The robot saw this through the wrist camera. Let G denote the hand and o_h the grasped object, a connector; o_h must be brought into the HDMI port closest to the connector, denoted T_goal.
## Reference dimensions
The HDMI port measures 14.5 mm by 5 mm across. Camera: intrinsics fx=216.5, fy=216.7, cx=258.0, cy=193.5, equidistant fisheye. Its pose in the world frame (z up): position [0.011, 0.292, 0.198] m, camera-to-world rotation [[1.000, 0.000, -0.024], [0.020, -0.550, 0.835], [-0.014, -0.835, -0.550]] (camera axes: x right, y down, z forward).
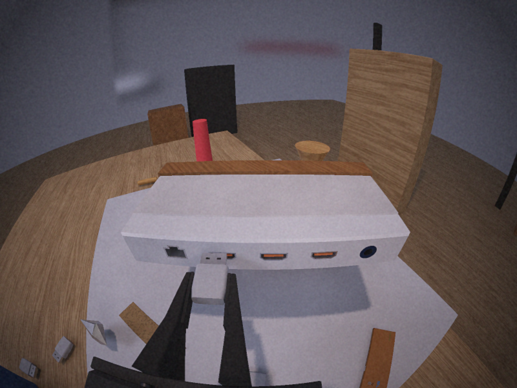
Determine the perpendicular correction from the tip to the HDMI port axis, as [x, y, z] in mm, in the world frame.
[3.5, 0.0, -3.8]
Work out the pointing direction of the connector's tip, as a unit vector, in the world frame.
[-0.04, 1.00, 0.00]
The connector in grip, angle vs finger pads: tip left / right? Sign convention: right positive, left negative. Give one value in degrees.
0
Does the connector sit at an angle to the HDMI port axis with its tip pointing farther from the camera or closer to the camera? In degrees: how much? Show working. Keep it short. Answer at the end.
If it were straight, the connector would be seen about 51° from end-on
It's seen about 50° from end-on
Its tail end leans 51 - 50 = 1° closer to the camera, so its tip points farther from the camera
=> farther, 1°
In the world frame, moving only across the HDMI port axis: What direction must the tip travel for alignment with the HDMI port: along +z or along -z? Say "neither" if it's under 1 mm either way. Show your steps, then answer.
Move right ≈ 4.4 mm, along [0.97, 0.00, -0.26]
Move farther from the camera ≈ 2.8 mm, along [-0.26, 0.00, -0.97]
z: 4.4 × -0.26 + 2.8 × -0.97 = -3.9 mm
=> -z
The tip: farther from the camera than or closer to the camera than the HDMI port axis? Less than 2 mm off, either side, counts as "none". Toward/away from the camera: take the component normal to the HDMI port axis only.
closer
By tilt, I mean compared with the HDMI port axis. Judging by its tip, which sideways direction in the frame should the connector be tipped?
Right
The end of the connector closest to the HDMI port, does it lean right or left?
It leans left.
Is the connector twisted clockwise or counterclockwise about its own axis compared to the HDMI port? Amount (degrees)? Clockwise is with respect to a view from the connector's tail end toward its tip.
clockwise, 1°
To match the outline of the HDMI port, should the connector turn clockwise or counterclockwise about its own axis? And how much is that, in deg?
counterclockwise, 1°
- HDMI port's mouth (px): (222, 256)
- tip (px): (214, 255)
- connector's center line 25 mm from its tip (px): (209, 293)
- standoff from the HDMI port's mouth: 3.0 mm
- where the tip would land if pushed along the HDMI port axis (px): (215, 251)
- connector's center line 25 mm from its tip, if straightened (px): (207, 293)
